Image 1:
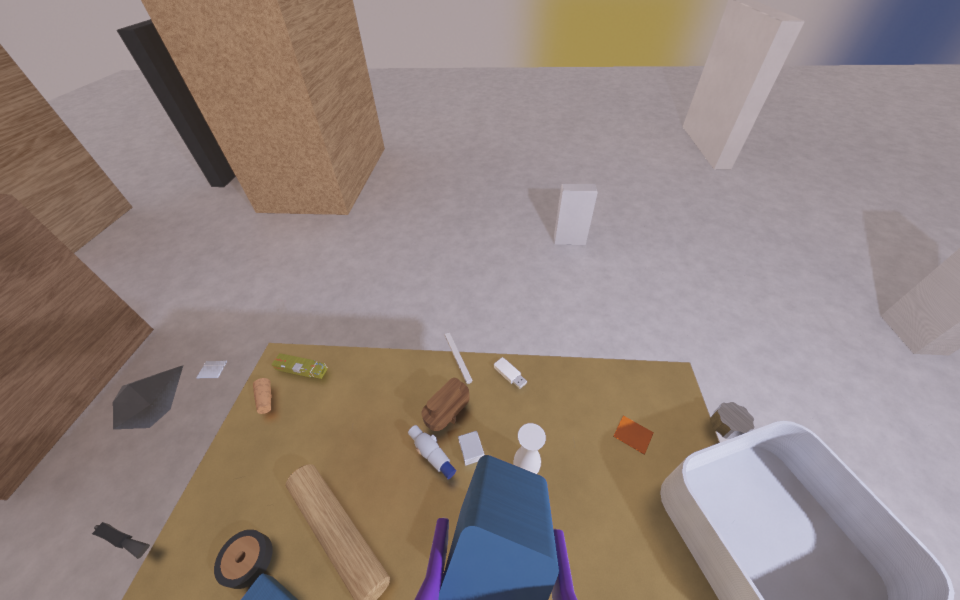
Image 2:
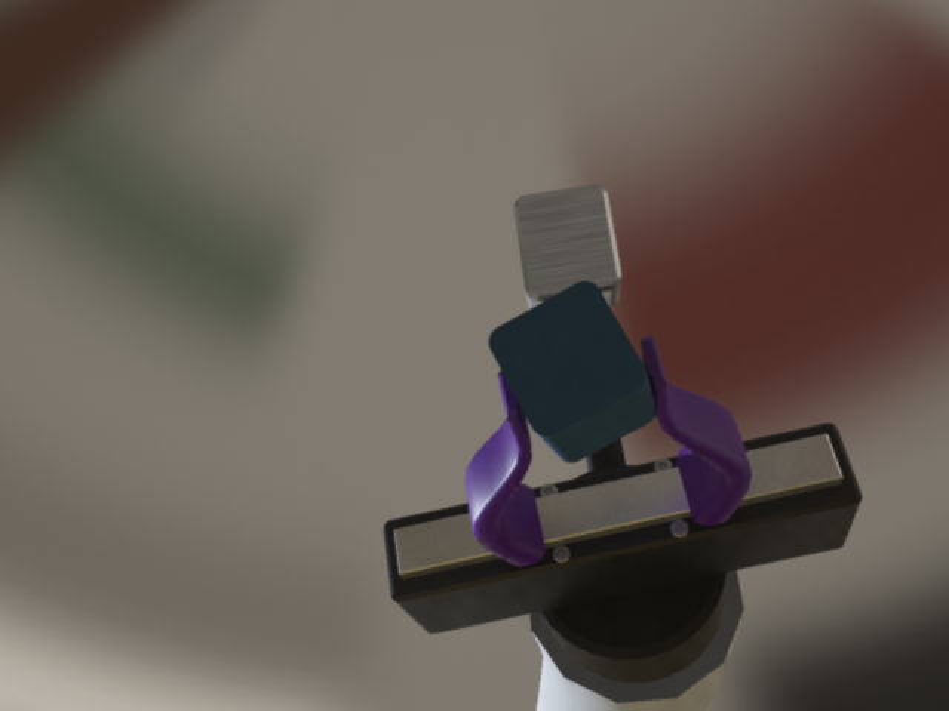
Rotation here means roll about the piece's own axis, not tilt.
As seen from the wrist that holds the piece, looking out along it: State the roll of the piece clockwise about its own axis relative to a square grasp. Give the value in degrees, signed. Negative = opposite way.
15

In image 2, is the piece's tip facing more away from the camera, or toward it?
toward
